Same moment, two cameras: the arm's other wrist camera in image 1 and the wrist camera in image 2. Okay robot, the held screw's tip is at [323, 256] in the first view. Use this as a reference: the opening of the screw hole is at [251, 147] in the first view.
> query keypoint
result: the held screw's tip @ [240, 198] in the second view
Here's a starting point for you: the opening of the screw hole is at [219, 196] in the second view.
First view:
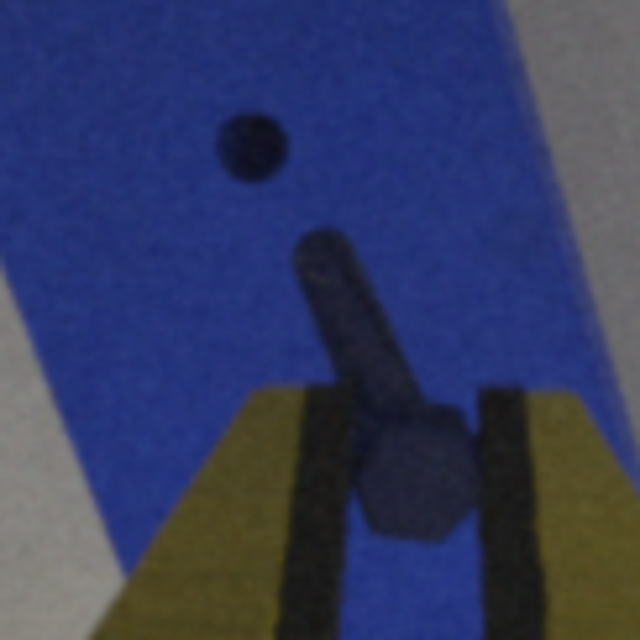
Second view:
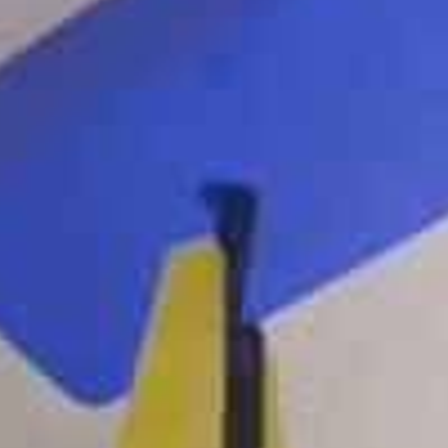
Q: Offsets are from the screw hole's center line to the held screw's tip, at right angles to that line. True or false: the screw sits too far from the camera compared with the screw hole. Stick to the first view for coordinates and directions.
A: True

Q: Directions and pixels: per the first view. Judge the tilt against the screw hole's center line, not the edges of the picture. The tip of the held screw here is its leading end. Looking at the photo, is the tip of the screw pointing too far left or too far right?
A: It's pointing too far left.

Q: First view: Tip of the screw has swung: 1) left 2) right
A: 1
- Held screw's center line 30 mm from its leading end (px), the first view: [410, 459]
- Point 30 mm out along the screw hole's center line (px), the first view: [210, 314]
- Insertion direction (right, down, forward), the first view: [-0.01, -0.39, 0.92]
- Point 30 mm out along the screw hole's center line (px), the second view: [209, 382]
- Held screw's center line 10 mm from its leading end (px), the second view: [232, 243]
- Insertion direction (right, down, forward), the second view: [-0.07, -0.53, 0.85]
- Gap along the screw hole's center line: 8 mm
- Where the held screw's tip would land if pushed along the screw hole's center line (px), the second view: [242, 153]
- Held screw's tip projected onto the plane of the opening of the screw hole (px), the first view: [328, 216]

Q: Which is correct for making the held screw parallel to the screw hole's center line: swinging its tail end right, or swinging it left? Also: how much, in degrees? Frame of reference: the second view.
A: Right, 4°

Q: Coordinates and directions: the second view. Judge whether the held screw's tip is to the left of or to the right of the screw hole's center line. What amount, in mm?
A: Right, 2 mm

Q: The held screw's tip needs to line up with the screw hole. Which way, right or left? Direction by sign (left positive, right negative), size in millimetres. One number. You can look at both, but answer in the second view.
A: 2
